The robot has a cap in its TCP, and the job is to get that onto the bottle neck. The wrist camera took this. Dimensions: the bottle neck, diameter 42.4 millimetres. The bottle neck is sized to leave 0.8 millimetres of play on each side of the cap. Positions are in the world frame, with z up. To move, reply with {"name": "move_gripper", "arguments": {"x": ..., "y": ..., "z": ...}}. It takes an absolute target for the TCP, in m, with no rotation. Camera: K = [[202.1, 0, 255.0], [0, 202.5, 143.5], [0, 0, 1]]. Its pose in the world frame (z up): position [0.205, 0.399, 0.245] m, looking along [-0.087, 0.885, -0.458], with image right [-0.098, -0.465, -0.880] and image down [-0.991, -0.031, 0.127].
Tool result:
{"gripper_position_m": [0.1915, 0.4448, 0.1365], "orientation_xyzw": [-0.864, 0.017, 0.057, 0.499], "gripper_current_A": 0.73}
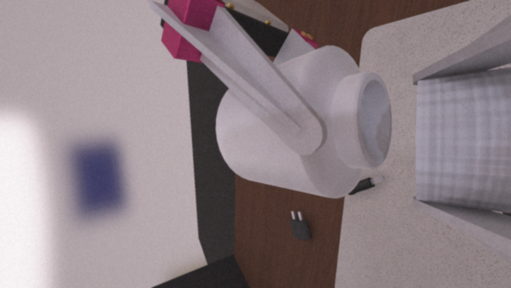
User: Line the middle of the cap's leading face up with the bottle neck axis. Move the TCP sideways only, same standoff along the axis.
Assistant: {"name": "move_gripper", "arguments": {"x": 0.2018, "y": 0.4422, "z": 0.1480}}

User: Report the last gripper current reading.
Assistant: 0.73 A
